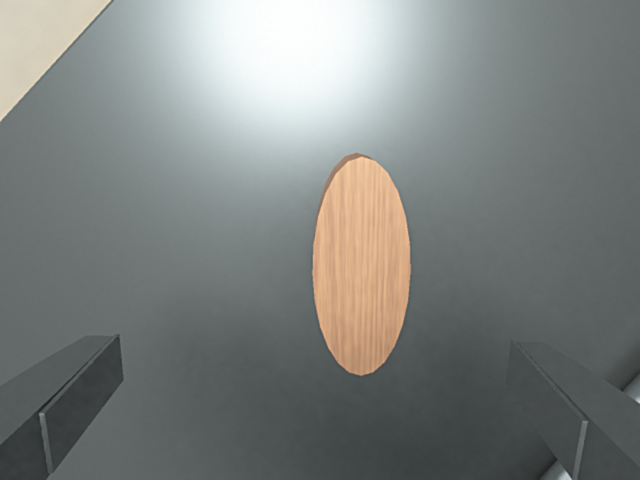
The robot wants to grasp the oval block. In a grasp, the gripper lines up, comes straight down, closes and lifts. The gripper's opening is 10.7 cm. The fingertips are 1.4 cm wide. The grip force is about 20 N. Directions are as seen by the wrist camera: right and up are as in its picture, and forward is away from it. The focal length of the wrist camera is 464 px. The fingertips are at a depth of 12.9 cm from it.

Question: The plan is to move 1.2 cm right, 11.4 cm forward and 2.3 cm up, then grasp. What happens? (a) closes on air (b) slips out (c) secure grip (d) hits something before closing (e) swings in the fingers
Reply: c

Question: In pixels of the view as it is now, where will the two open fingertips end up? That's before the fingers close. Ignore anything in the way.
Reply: (238, 257) and (443, 260)

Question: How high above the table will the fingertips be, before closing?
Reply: 1.0 cm
